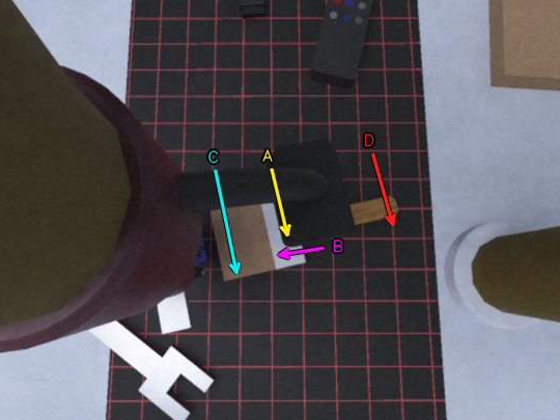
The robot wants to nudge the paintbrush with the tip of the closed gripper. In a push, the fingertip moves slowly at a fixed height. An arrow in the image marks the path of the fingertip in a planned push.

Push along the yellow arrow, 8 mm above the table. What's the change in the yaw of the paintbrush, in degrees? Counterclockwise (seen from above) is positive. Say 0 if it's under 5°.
0
